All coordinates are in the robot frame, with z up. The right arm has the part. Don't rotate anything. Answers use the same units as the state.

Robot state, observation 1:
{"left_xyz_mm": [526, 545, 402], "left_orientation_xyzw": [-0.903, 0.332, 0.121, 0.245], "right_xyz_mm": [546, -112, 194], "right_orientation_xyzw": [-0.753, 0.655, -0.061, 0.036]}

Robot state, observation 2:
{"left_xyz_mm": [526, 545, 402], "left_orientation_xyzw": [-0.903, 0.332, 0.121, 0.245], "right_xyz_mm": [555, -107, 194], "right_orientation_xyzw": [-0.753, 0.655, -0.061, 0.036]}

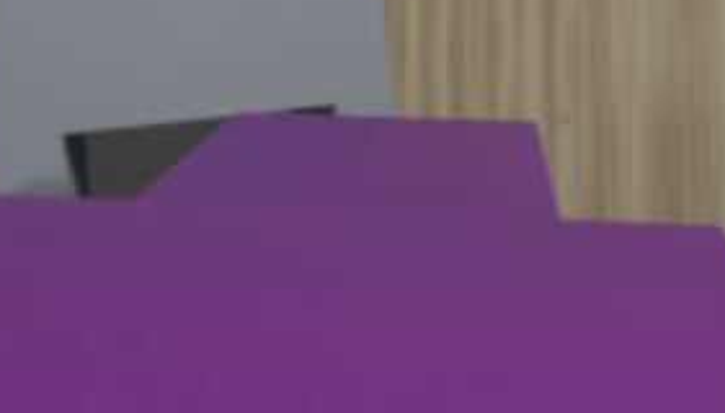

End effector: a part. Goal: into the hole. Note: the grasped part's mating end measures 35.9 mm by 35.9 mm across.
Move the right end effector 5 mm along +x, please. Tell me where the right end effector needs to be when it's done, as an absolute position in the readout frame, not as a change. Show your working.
Now at [555, -107, 194]
Move by [5, 0, 0]
x: 555 + 5 = 560
y: -107 + 0 = -107
z: 194 + 0 = 194
Final answer: [560, -107, 194]
